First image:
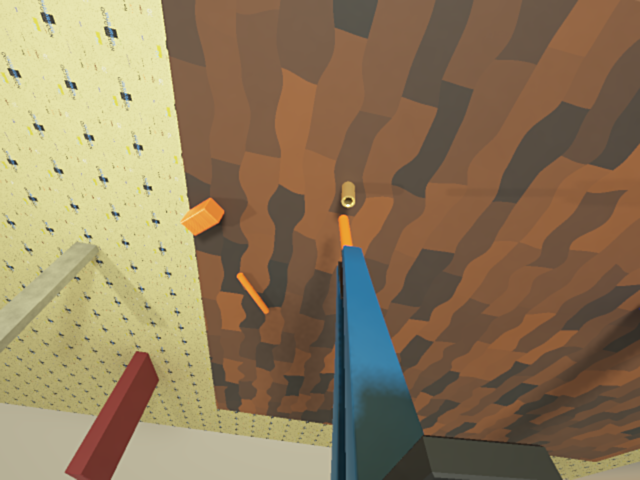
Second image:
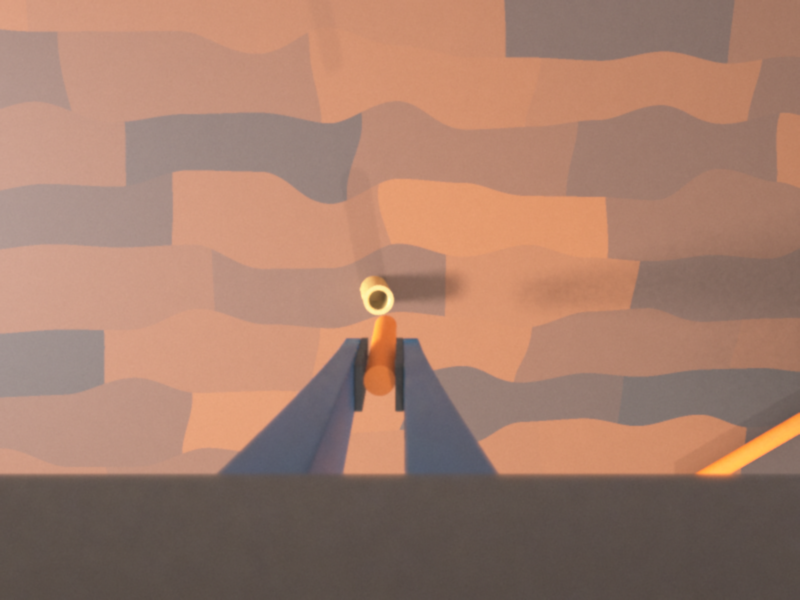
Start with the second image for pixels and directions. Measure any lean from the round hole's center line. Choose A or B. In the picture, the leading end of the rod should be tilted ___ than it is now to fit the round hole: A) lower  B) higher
B

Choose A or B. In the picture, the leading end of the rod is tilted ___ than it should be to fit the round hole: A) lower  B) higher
A

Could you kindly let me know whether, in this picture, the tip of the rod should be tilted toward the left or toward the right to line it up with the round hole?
The tip should be tilted toward the left.

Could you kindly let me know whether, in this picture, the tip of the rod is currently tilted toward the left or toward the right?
The tip is tilted toward the right.

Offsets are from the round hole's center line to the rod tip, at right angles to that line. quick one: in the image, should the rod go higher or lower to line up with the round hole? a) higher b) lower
a
